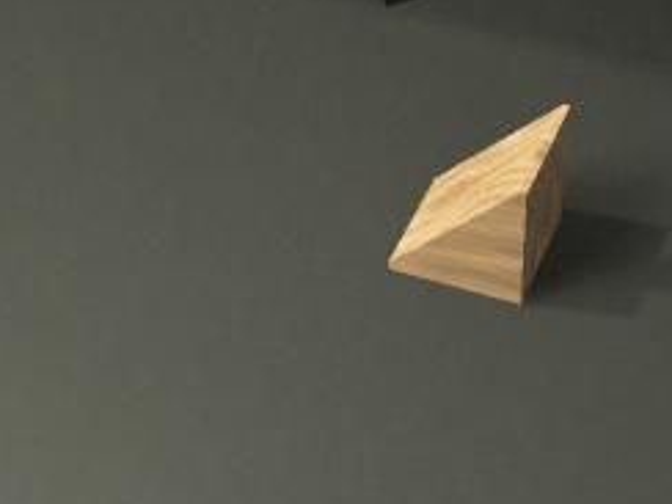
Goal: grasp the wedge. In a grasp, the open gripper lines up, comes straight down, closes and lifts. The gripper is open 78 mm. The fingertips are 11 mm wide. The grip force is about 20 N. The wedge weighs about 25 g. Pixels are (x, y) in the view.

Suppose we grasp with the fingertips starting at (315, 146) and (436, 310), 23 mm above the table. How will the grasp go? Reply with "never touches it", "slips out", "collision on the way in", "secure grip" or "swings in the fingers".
never touches it
